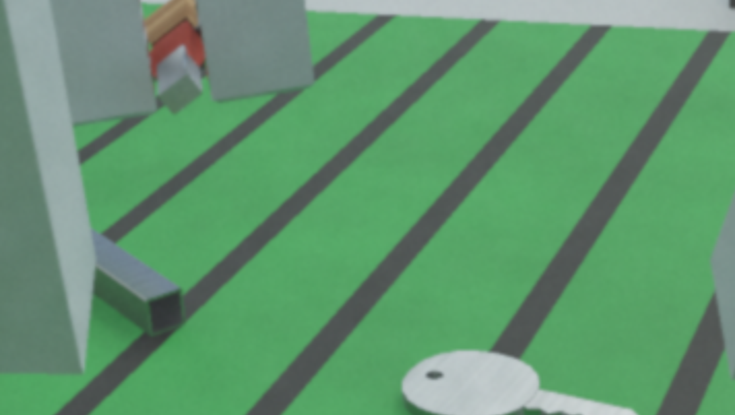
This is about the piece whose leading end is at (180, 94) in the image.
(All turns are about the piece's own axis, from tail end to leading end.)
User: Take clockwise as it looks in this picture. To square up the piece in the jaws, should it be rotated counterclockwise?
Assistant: No
